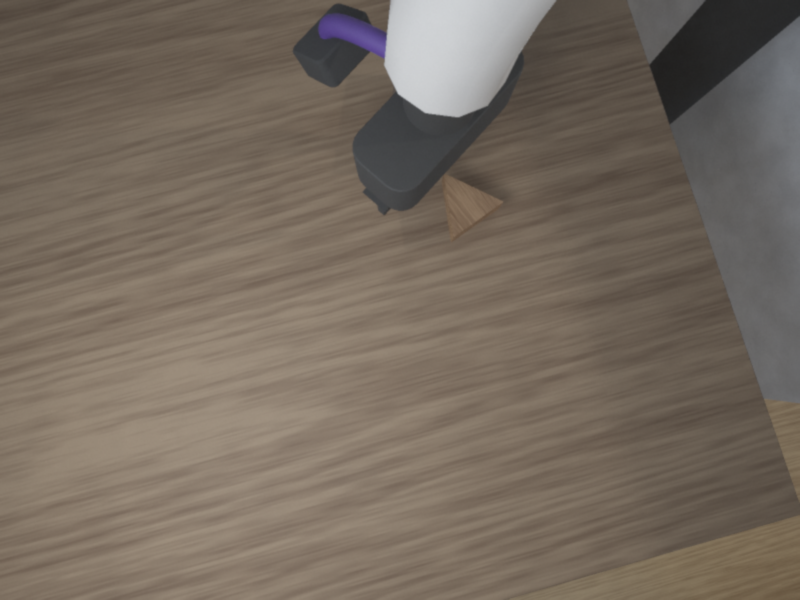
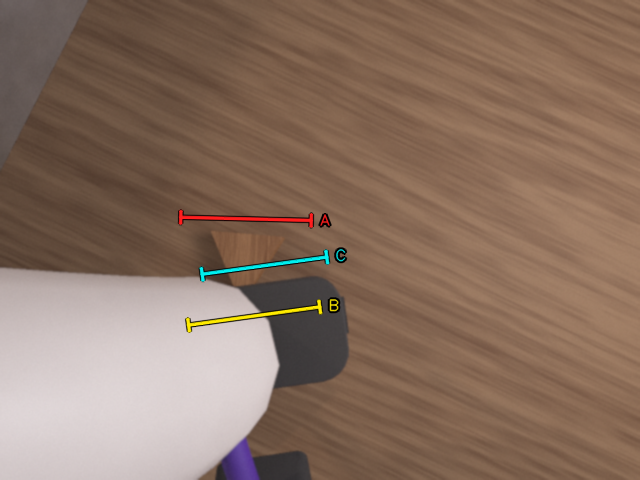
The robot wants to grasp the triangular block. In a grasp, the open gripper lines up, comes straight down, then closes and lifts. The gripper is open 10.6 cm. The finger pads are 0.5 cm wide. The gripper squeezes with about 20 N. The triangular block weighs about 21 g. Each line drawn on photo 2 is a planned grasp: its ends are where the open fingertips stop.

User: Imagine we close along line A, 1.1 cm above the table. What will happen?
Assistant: The fingers miss it, and close on air.
